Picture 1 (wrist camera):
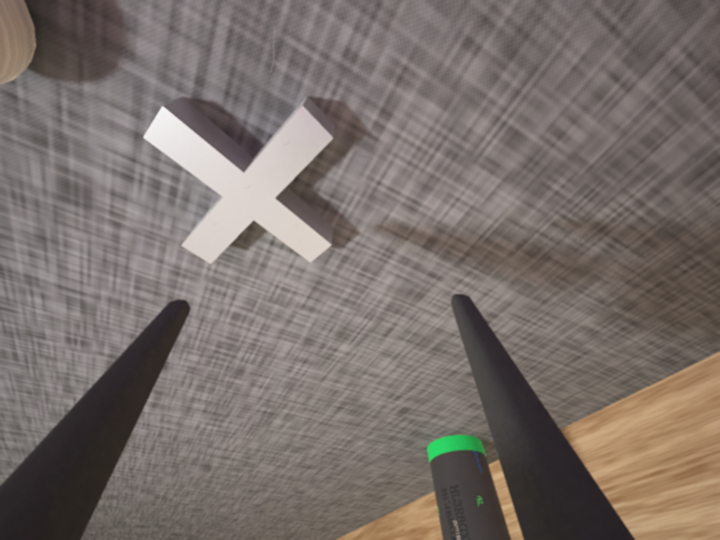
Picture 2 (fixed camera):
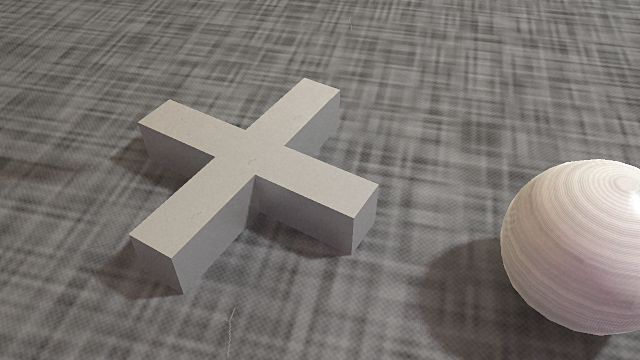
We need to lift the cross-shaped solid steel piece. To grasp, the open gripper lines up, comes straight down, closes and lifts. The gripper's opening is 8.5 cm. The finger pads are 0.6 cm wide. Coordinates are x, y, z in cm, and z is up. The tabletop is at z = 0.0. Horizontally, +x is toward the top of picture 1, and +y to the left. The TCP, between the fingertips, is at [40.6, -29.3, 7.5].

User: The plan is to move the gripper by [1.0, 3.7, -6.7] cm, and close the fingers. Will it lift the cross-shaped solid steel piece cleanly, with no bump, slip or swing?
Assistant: Yes.
